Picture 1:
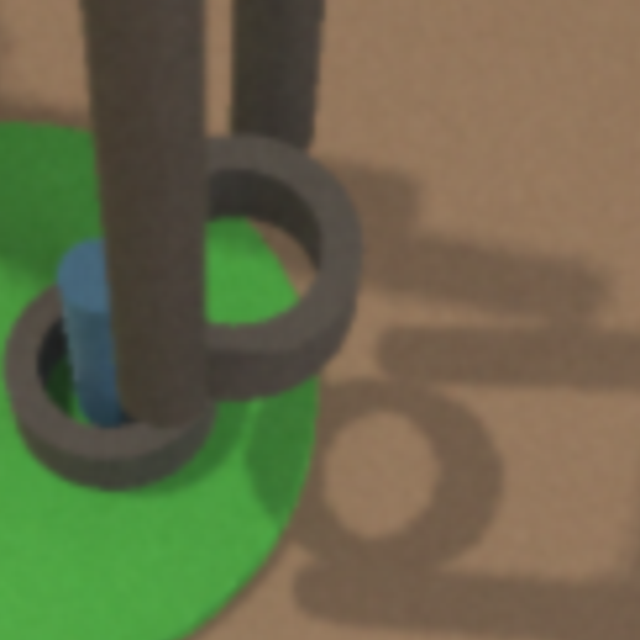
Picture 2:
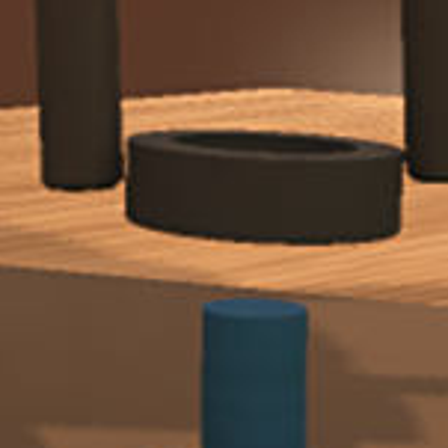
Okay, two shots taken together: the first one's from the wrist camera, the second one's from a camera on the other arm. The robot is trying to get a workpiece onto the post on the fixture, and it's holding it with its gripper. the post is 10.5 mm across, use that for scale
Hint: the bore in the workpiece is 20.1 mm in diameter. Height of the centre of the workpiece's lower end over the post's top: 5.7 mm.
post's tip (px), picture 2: [254, 307]
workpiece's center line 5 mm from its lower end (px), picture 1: [235, 266]
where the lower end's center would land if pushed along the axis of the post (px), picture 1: [235, 321]
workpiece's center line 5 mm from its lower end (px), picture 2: [263, 178]
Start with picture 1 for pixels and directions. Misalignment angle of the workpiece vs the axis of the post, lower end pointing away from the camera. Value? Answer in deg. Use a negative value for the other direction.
2
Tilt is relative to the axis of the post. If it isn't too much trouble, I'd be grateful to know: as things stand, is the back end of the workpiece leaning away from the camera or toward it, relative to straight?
Toward
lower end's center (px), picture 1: [235, 292]
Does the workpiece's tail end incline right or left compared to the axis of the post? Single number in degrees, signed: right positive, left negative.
-1
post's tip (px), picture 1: [99, 275]
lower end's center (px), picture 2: [261, 224]
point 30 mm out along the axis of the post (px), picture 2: [255, 3]
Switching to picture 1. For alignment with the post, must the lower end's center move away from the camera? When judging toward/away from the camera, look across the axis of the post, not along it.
yes
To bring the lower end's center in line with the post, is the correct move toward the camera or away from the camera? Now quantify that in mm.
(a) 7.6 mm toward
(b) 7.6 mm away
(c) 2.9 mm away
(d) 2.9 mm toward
b
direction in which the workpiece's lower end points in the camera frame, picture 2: [-0.03, 1.00, 0.06]
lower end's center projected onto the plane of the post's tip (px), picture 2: [260, 277]
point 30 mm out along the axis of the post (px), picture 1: [76, 89]
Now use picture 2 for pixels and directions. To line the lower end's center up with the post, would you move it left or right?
left
